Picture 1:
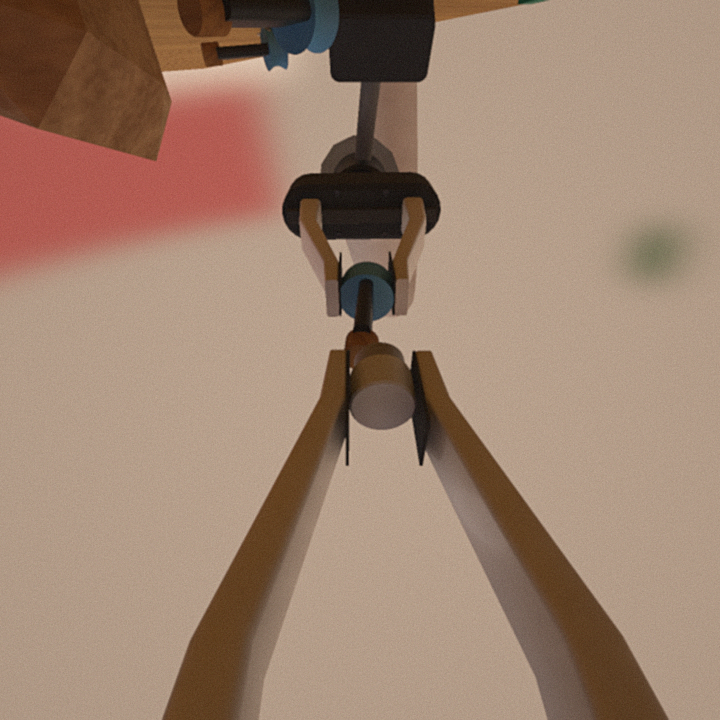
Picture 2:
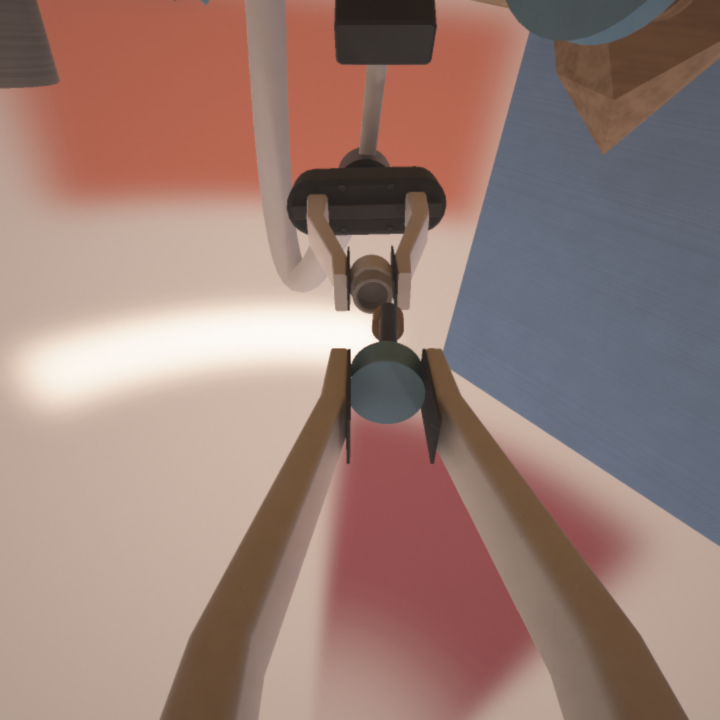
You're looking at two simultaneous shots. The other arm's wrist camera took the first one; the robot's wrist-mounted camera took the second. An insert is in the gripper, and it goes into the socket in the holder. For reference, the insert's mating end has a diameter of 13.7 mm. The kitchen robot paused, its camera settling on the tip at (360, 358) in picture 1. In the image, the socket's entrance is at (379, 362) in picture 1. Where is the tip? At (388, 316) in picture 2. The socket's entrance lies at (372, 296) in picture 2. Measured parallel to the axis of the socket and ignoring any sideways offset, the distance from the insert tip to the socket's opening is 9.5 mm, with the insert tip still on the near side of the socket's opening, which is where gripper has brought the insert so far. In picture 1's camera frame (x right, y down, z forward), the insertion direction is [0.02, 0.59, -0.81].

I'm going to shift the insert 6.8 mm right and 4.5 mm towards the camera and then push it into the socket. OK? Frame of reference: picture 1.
Not yet. Swing the insert's tail end 5 deg left and 3 deg away from the camera, pivoting on its tip. Then make that move, and push it straight in.
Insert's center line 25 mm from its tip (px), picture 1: (364, 321)
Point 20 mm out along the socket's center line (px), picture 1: (376, 332)
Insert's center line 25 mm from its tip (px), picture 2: (387, 345)
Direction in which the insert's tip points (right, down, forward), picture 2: [0.07, -0.54, 0.84]
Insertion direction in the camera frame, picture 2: [-0.01, -0.58, 0.81]
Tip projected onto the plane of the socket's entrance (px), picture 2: (386, 306)
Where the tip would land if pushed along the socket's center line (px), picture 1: (361, 373)
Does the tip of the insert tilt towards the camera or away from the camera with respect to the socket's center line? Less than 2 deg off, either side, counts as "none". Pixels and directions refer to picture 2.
Away
